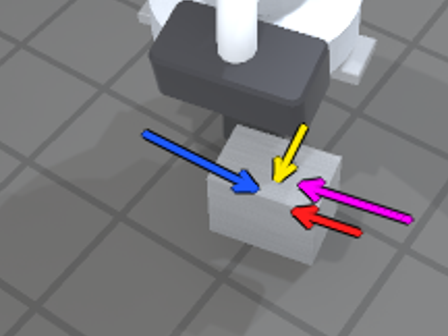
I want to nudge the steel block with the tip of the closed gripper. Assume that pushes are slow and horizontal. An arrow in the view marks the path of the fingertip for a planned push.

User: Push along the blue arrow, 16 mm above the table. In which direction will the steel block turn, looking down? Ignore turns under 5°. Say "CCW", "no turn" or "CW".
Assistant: no turn
